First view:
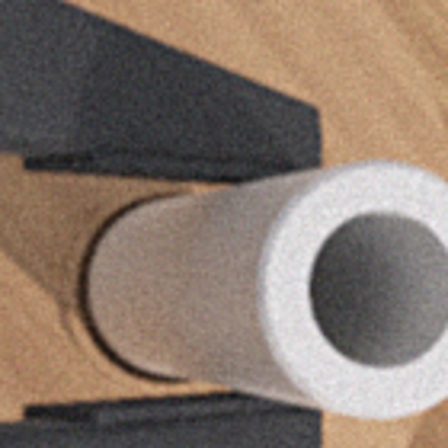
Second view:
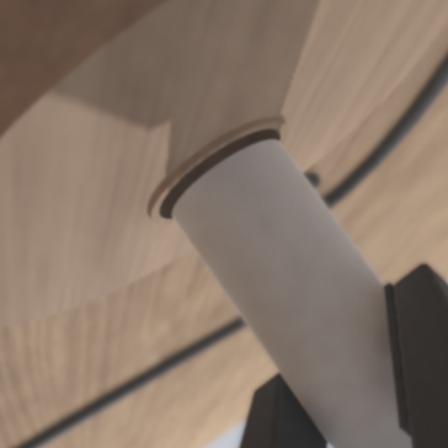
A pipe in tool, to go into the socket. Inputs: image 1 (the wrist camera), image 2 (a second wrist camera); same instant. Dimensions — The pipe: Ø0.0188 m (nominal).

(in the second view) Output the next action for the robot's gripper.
It's lined up and straight, so slide it straight in.
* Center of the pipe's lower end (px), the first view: (175, 286)
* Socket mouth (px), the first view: (171, 288)
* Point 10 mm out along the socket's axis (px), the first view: (194, 289)
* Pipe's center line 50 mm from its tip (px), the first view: (327, 288)
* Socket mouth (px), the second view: (221, 175)
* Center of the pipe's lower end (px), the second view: (227, 181)
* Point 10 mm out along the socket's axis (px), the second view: (260, 230)
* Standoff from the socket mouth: 1 mm
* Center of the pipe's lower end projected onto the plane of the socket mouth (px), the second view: (222, 174)
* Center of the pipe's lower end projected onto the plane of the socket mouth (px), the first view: (172, 286)
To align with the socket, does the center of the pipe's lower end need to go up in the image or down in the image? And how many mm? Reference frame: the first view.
0 mm
